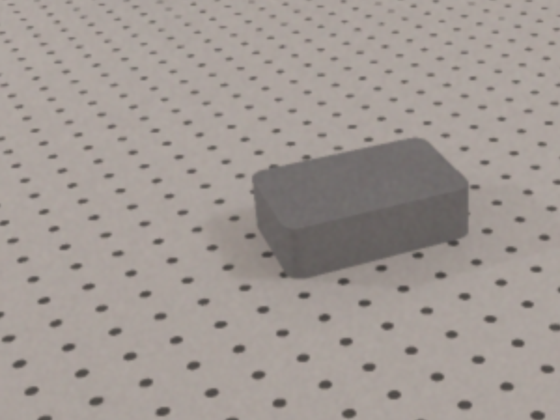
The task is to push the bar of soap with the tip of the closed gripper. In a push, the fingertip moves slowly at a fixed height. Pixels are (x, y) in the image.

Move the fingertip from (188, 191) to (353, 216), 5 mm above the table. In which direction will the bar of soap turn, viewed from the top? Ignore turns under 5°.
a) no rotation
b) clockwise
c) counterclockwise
c
